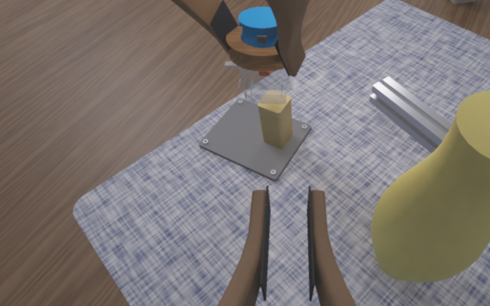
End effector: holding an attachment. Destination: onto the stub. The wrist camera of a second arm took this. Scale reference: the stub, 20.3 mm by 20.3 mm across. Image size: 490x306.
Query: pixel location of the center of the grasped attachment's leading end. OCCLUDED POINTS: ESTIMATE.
(267, 90)
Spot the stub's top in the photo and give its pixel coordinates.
(274, 101)
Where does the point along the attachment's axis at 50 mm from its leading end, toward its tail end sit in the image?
(262, 22)
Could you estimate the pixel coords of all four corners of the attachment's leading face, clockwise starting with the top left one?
(249, 78), (287, 79), (286, 104), (245, 103)
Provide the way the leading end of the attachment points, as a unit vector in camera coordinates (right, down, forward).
[-0.01, 0.59, 0.80]
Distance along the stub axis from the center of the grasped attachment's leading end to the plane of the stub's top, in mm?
13.2 mm
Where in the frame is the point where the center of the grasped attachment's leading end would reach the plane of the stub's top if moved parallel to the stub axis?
(268, 104)
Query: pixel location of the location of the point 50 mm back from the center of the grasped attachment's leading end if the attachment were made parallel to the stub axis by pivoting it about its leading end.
(259, 26)
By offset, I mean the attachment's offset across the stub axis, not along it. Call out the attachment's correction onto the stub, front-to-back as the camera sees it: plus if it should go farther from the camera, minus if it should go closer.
+2.7 mm
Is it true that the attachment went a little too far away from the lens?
No
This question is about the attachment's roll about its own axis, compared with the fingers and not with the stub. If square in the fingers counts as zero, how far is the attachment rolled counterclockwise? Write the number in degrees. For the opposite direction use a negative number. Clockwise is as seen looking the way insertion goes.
28
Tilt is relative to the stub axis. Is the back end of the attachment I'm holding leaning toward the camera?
No.
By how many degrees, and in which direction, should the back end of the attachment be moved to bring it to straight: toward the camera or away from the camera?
4°, toward the camera
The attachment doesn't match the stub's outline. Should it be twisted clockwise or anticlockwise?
clockwise
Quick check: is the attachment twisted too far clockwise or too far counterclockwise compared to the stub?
counterclockwise
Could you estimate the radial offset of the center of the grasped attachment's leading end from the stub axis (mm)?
5.4 mm
